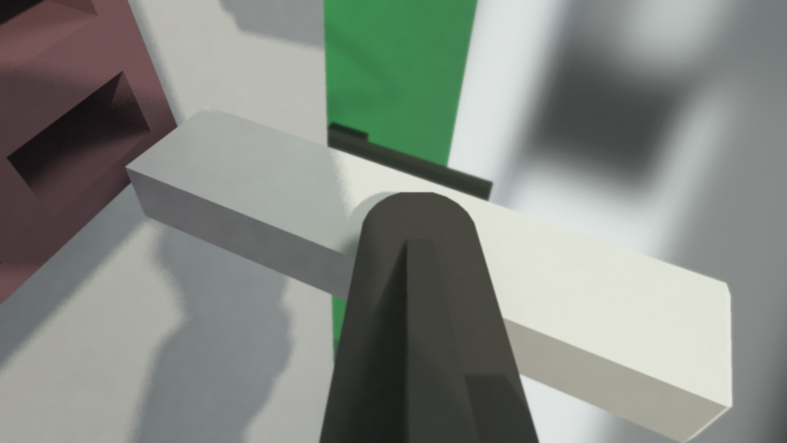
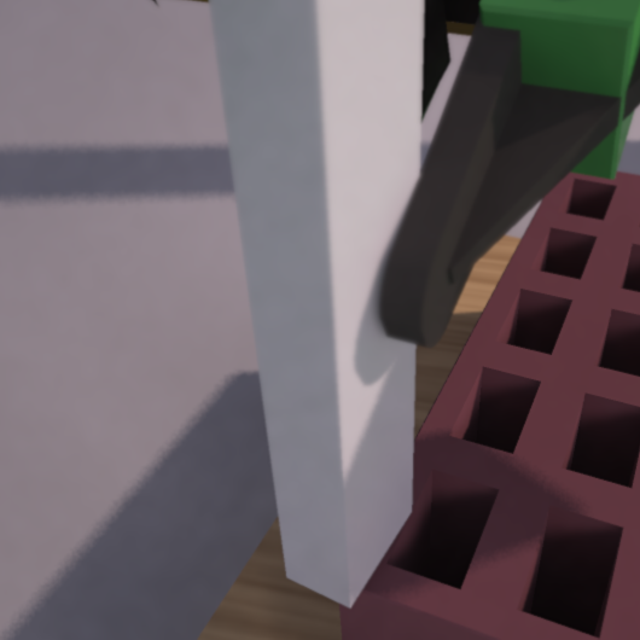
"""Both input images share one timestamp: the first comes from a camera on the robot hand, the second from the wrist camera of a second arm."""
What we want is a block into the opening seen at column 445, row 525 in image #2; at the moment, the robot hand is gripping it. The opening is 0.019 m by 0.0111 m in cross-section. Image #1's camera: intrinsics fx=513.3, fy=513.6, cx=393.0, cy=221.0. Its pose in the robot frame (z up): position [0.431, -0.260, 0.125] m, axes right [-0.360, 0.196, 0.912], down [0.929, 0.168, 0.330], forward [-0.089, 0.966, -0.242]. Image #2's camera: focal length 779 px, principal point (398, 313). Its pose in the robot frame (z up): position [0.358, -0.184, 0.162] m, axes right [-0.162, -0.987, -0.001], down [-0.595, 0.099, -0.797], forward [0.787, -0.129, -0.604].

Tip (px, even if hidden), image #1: (171, 157)
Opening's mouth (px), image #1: (88, 142)
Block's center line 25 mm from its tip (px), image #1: (305, 208)
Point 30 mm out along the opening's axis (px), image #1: (278, 215)
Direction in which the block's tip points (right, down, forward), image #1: [-0.91, -0.34, 0.25]
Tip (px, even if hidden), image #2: (352, 547)
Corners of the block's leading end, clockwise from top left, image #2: (355, 497), (403, 517), (347, 603), (296, 579)
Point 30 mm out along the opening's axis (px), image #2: (454, 373)
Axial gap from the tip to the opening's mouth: 1.7 mm
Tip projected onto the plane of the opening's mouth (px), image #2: (352, 554)
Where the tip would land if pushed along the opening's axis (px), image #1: (163, 154)
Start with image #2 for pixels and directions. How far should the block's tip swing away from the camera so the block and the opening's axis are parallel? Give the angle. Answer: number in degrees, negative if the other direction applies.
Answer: 0
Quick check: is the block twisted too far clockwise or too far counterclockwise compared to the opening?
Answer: clockwise
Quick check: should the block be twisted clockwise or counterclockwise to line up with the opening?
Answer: counterclockwise
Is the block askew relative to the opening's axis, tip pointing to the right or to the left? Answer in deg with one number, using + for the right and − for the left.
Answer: 0
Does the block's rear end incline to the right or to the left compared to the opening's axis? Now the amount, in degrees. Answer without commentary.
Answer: 0°
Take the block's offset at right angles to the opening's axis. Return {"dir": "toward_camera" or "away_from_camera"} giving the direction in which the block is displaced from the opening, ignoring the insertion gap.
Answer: {"dir": "toward_camera"}
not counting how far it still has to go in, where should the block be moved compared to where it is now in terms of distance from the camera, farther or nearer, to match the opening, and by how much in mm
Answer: farther, 5.2 mm
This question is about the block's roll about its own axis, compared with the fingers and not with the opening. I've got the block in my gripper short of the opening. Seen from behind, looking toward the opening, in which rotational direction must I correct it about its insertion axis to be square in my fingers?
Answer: Counter-clockwise
